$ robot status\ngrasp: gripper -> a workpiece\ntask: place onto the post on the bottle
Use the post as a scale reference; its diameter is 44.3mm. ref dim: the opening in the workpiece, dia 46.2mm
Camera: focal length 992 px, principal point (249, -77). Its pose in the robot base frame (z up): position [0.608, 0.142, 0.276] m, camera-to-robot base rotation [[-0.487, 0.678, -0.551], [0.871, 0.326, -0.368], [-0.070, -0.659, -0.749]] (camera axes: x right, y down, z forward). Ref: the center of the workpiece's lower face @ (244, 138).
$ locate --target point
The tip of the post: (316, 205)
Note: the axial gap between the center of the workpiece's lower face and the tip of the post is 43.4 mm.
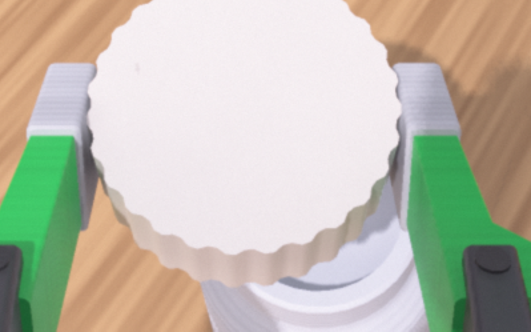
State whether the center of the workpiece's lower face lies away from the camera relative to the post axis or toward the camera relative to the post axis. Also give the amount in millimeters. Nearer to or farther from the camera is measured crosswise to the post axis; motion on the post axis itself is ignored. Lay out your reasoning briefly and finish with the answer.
Bottom at (244, 138), post at (316, 205)
Gap along the axis ≈ 43.4 mm
Pushed straight on, it lands at (259, 243)
Its miss has a component of 33.1 px toward the camera
Scale that way ≈ 4.57 px/mm
Offset = 33.1 / 4.57 = 7.2 mm
So: Toward, 7.2 mm
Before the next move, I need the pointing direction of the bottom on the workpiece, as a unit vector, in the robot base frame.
[-0.02, -0.09, -1.00]
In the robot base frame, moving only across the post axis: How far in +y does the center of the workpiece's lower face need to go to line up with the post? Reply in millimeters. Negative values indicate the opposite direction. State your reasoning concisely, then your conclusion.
Move right ≈ 12.5 mm, along [-0.54, 0.84, 0.00]
Move away from the camera ≈ 7.2 mm, along [-0.84, -0.54, 0.00]
y: 12.5 × 0.84 + 7.2 × -0.54 = 6.6 mm
So: 6.6
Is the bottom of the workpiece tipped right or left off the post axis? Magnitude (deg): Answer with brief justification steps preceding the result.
Bottom at (244, 138)
10 mm back along its center line: (244, 112)
If it were straight, that would be at (239, 108)
The difference has a component of 3.9 px right
At about 6.04 px/mm, that's 3.9 / 6.04 = 0.6 mm
Its back end leans asin(0.6 / 10) = 3° that way, so its bottom points left
So: Left, 3 deg
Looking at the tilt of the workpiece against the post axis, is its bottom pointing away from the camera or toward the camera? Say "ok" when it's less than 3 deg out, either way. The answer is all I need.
Away
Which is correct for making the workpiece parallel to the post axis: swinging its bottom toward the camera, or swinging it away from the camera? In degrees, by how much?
Toward, 4 deg
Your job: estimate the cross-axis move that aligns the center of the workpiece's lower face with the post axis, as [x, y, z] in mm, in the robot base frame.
[-12.8, 6.6, 0.0]
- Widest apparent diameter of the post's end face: 202 px
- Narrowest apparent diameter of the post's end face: 189 px
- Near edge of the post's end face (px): (327, 306)
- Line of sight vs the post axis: 25 deg
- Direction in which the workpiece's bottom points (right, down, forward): [0.00, 0.61, 0.79]
